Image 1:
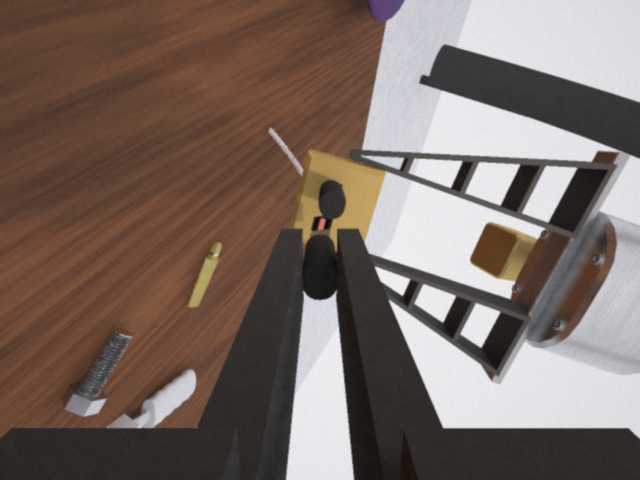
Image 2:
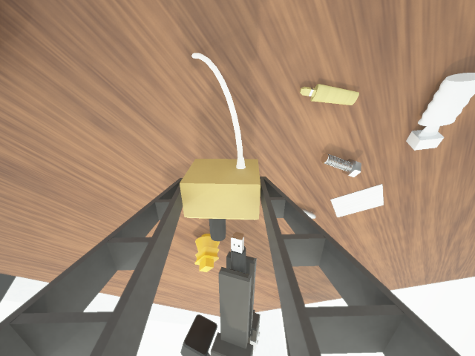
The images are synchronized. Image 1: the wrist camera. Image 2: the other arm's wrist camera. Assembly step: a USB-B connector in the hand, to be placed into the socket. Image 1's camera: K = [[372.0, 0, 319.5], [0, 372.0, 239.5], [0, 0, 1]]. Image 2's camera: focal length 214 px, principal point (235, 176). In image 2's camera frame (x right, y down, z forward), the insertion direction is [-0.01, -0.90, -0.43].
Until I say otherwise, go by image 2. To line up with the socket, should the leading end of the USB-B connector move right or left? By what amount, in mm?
2 mm right

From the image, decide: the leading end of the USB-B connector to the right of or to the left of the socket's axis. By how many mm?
2 mm left
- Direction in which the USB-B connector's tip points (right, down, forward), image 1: [0.00, -0.28, 0.96]

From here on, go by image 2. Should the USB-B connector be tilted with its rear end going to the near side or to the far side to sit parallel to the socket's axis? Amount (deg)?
0.0°
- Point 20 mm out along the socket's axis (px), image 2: (240, 225)
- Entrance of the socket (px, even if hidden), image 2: (240, 200)

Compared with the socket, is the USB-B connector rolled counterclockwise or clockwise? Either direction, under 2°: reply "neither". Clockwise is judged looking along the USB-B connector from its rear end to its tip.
Counterclockwise

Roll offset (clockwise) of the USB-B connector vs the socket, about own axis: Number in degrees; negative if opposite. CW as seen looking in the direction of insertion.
-17.8
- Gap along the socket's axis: 29 mm
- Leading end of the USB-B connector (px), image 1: (320, 239)
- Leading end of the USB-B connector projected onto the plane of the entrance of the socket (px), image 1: (320, 221)
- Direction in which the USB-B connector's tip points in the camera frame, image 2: [-0.01, -0.90, -0.43]

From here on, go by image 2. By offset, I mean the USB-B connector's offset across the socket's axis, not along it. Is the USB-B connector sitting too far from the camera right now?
Yes

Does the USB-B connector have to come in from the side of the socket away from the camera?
Yes
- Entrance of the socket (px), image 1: (321, 225)
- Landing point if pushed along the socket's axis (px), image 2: (238, 200)
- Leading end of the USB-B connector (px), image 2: (238, 235)
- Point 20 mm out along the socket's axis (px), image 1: (321, 237)

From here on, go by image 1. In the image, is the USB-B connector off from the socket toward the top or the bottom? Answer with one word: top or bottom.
top

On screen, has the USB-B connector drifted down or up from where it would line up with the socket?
Up
